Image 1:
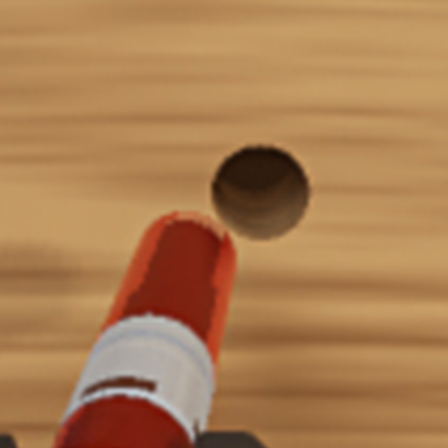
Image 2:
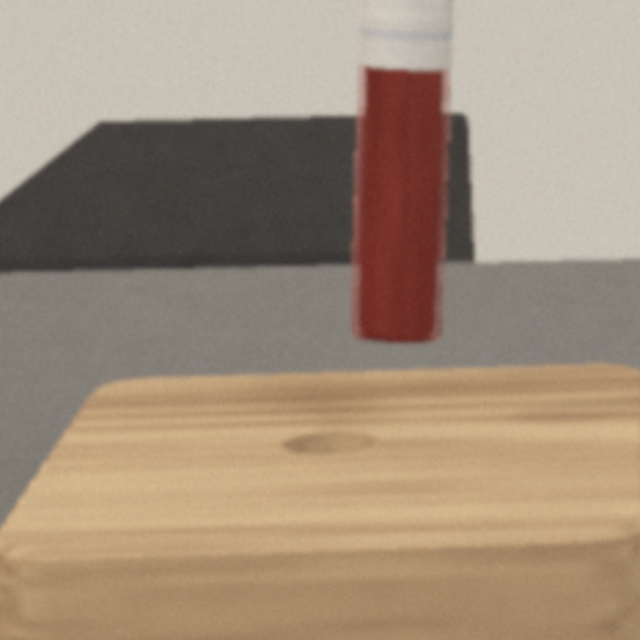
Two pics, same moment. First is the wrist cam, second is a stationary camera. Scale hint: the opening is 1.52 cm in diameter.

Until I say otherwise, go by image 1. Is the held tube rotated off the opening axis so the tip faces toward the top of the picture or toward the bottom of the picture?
up
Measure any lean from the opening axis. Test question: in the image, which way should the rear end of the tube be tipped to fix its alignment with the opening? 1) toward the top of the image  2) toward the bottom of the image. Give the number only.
1
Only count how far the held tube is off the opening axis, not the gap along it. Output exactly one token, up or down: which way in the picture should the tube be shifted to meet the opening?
up
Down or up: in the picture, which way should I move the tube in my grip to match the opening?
up
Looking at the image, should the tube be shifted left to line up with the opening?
No
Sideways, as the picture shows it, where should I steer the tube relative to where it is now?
Further right
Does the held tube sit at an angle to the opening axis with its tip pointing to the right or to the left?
right
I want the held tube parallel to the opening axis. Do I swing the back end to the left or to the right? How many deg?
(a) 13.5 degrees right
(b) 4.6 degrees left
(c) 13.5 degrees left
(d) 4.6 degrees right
d
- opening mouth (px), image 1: x=260, y=193
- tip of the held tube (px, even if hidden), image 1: x=187, y=256
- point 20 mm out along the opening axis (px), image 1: x=265, y=221
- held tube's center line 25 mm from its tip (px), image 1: x=167, y=318
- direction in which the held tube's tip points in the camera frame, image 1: [0.08, -0.50, 0.86]
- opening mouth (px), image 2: x=329, y=442
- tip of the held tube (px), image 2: x=396, y=337
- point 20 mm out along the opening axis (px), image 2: x=322, y=319
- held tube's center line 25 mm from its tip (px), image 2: x=401, y=181
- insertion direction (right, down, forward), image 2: [0.03, 0.96, 0.26]
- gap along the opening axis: 15.4 mm
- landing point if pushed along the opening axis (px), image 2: x=401, y=431
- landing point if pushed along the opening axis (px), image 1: x=188, y=232
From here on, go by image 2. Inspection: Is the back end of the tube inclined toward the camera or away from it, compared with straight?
The back end is inclined 3.6° away from the camera.
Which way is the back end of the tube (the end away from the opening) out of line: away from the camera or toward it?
Away from the camera
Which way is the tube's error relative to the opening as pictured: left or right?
Right
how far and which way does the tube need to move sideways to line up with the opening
11.4 mm left
